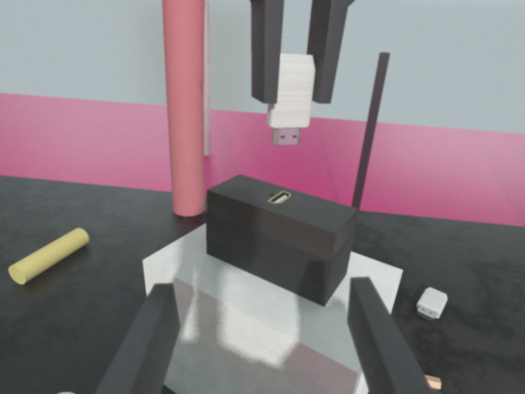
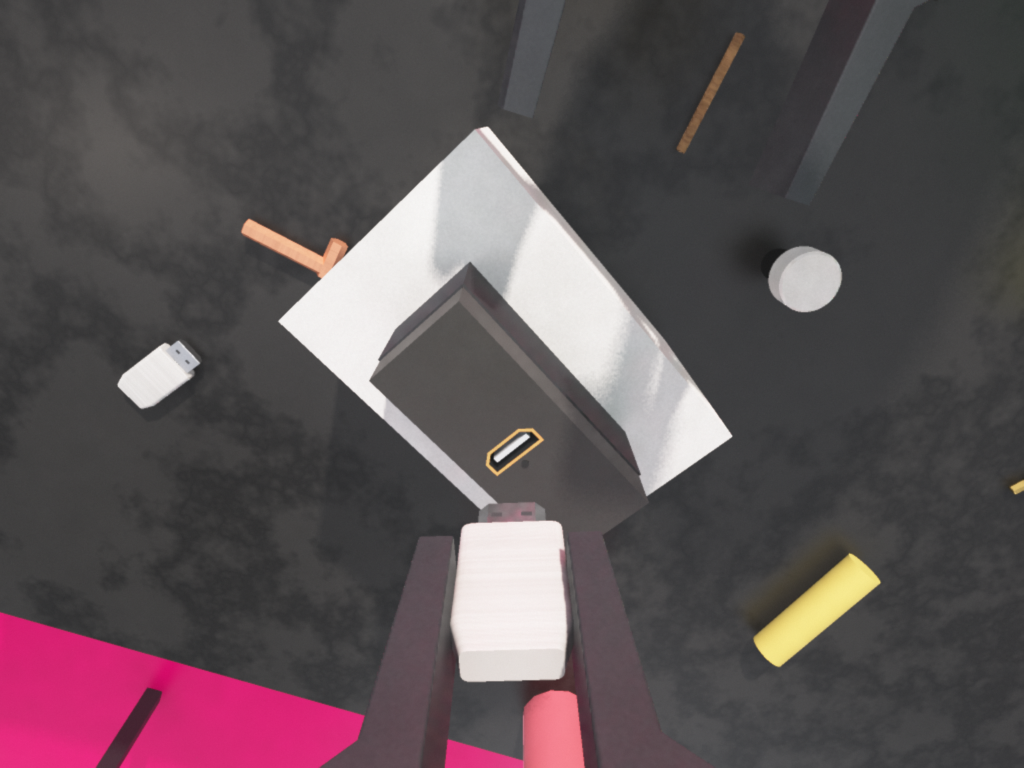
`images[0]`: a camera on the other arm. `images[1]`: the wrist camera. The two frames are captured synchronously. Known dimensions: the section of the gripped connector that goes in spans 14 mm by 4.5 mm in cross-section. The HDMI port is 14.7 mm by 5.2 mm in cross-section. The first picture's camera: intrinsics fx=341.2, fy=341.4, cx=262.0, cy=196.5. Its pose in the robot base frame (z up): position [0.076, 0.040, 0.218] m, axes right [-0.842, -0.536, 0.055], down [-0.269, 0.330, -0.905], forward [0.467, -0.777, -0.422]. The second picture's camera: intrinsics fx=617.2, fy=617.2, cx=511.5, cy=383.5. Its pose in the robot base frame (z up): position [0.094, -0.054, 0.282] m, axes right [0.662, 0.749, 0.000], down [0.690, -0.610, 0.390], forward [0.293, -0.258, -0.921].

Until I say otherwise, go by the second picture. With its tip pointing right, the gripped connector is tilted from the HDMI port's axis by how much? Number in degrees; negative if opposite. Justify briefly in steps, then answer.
Tip at [512, 511]
30 mm back along its center line: [512, 614]
If it were straight, that would be at [512, 614]
The difference has a component of 0.0 px right
At about 5.93 px/mm, that's 0.0 / 5.93 = 0.0 mm
Its tail end leans asin(0.0 / 30) = 0° that way
=> 0
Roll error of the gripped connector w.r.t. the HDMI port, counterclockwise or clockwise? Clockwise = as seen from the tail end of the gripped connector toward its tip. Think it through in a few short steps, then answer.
Across its tip, its midline runs from [479, 512] to [544, 510]
Matched to the HDMI port, that would run from [487, 529] to [537, 492]
So it's rolled about 39° clockwise
=> Clockwise
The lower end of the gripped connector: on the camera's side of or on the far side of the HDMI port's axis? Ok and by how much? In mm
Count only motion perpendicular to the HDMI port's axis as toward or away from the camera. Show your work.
The second picture: tip at [512, 511], HDMI port at [511, 449]
The first picture: tip at [286, 144], HDMI port at [280, 197]
Let g be the gap along the axis, d the offset away from the second picture's camera, and s the offset to the right in the second picture
s ≈ 0.1 mm
In the second picture it looks 13.1 mm out along the axis: 0.49 g + 0.87 d = 13.1
In the first picture it looks 26.3 mm out along the axis: 0.91 g + 0.39 d - 0.15 s = 26.3
Solving: g = 29.6 mm, d = -1.6 mm
=> Camera's side, 1.6 mm
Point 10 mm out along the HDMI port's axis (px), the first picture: [282, 180]
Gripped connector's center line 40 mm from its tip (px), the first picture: [293, 55]
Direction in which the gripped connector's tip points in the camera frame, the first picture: [-0.05, 0.91, 0.42]
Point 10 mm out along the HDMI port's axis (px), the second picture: [511, 469]
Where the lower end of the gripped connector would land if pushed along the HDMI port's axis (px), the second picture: [512, 444]
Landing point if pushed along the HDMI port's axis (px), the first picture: [281, 198]
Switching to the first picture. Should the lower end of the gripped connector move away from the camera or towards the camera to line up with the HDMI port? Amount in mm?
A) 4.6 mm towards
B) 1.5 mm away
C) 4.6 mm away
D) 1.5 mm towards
B
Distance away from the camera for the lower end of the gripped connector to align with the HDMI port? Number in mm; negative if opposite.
1.5
